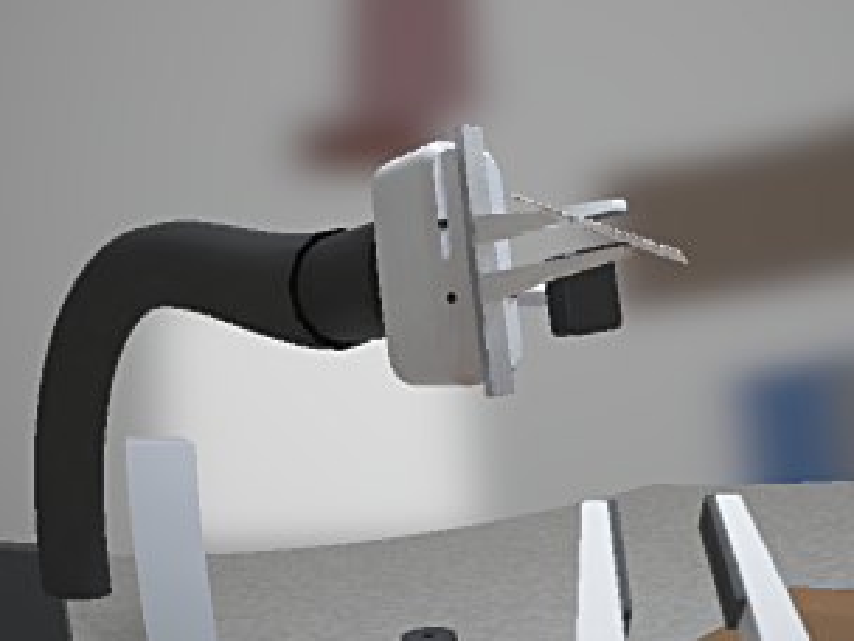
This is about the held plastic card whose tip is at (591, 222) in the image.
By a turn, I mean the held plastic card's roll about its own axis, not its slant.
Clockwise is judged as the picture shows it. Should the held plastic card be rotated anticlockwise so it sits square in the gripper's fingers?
Yes
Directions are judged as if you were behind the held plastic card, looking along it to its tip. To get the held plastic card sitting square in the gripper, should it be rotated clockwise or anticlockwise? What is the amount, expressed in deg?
Clockwise, 28 degrees
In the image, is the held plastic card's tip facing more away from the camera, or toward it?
Toward
